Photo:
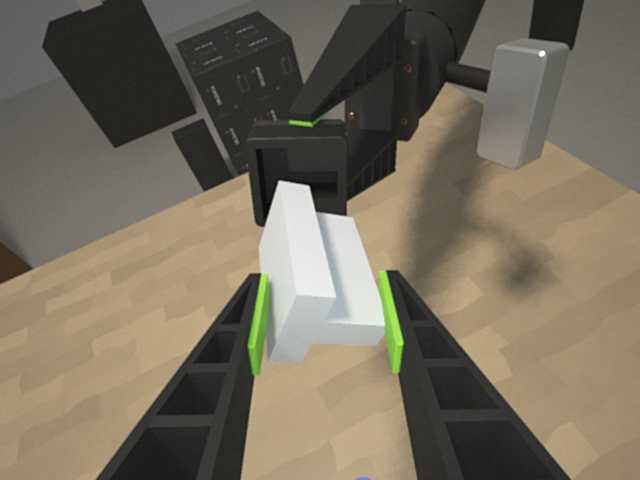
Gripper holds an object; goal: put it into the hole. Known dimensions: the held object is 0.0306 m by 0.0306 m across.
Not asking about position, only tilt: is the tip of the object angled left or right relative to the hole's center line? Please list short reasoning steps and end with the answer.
Tip at (309, 222)
30 mm back along its center line: (323, 285)
If it were straight, that would be at (306, 273)
The difference has a component of 18.3 px right
At about 3.27 px/mm, that's 18.3 / 3.27 = 5.6 mm
Its back end leans asin(5.6 / 30) = 11° that way, so its tip points left
=> Left
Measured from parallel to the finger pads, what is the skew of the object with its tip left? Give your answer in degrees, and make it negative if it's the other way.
9
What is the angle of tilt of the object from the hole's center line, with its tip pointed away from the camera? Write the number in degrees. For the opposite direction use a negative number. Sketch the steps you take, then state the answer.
Tip at (309, 222)
30 mm back along its center line: (323, 285)
If it were straight, that would be at (306, 273)
The difference has a component of 12.4 px away from the camera
At about 2.57 px/mm, that's 12.4 / 2.57 = 4.8 mm
Its back end leans asin(4.8 / 30) = 9° that way, so its tip points toward the camera
=> -9
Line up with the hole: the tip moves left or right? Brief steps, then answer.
Tip at (309, 222), hole at (298, 185)
Gap along the axis ≈ 30.0 mm
Pushed straight in, it lands at (311, 186)
Its miss has a component of 13.2 px right
Scale that way ≈ 2.36 px/mm
Offset = 13.2 / 2.36 = 5.6 mm
=> Left
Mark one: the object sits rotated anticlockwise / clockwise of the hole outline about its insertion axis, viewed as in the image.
clockwise
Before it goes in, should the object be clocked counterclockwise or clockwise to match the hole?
counterclockwise
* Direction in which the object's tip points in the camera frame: [-0.16, -0.68, 0.71]
